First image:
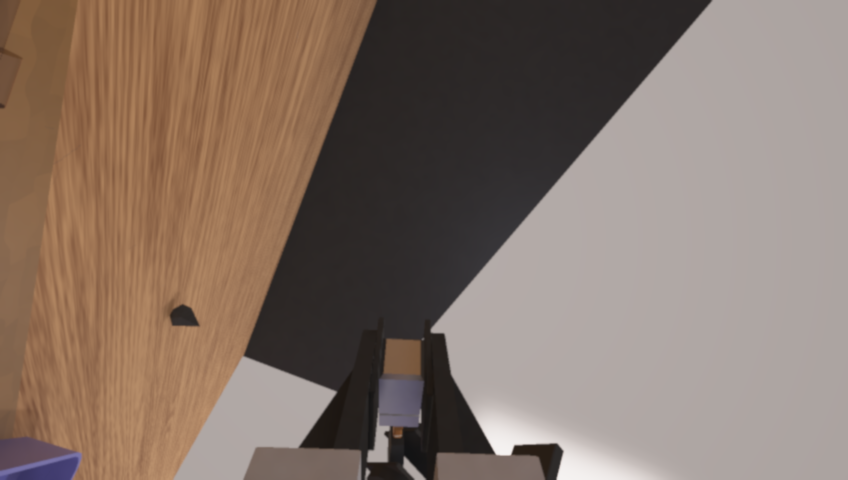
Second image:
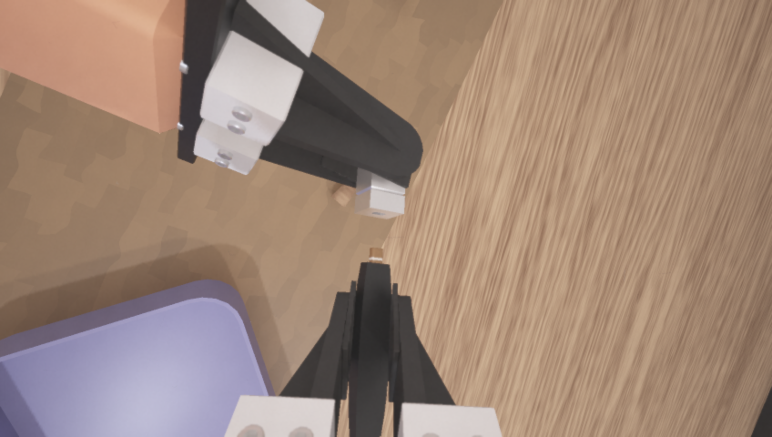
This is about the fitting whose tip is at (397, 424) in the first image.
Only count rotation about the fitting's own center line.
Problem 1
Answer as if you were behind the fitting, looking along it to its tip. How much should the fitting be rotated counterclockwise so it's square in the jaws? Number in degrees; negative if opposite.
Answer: 32
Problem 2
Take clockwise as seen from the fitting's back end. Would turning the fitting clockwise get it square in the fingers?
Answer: no
